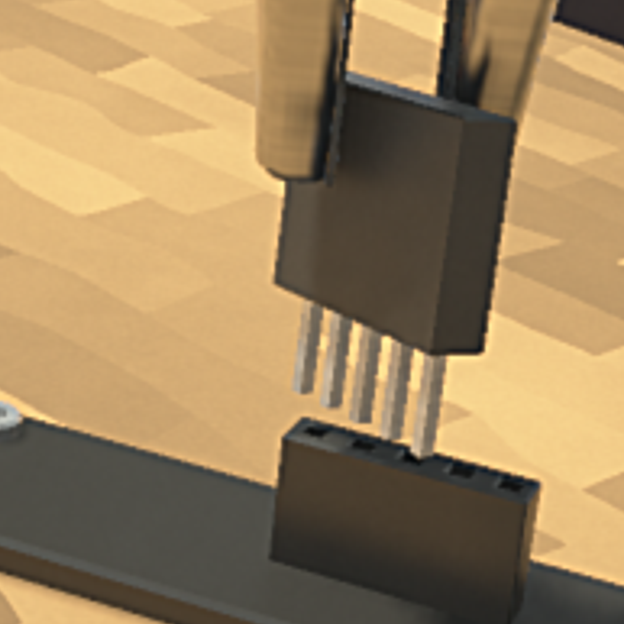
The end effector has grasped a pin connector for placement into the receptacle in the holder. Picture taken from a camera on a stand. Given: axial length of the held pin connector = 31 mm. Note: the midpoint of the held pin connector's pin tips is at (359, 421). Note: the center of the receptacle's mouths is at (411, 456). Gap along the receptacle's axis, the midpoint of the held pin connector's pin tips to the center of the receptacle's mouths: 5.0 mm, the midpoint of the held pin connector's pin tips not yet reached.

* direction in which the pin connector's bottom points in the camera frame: [-0.14, 0.97, 0.20]
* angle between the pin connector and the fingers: 11.1 degrees
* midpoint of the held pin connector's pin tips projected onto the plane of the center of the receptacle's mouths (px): (354, 468)
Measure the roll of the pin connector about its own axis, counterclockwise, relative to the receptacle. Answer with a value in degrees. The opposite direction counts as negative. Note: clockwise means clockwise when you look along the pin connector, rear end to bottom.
-35.9
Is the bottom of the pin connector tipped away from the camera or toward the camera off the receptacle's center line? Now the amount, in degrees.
toward, 11.1 degrees
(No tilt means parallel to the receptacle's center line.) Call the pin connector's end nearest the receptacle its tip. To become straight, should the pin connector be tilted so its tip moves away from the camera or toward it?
It should be tilted so its tip moves away from the camera.
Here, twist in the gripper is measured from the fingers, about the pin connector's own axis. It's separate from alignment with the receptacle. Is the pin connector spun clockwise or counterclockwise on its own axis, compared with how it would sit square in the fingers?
counterclockwise
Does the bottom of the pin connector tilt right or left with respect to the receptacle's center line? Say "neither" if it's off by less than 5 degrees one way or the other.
neither
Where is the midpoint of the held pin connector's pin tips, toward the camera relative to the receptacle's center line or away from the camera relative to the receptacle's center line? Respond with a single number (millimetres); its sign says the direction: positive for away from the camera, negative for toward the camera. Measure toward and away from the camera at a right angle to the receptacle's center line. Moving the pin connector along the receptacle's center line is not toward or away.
-3.9
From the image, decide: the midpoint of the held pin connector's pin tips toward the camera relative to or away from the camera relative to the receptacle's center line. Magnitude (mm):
toward, 3.9 mm
